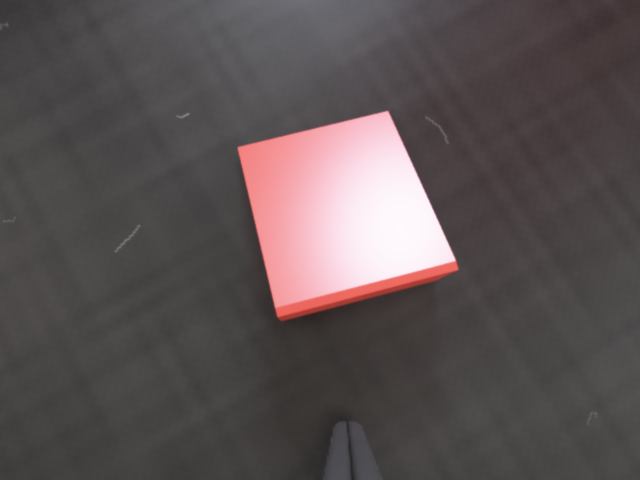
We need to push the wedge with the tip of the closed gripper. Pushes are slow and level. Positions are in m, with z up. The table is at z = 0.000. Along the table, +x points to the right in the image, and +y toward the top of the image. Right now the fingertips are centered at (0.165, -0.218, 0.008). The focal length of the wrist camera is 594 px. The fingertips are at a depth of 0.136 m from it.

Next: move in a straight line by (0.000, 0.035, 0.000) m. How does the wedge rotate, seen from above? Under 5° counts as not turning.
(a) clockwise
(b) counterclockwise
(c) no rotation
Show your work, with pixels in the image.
The push goes from (346, 430) to (346, 278).
In the image, it goes mostly up.
The center of mass is at (343, 230).
The push's line passes through the center of mass.
Pushing up, through the center of mass, slides it with almost no turn.
Answer: c

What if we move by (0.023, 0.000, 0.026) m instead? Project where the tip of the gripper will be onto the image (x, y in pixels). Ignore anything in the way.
(480, 449)
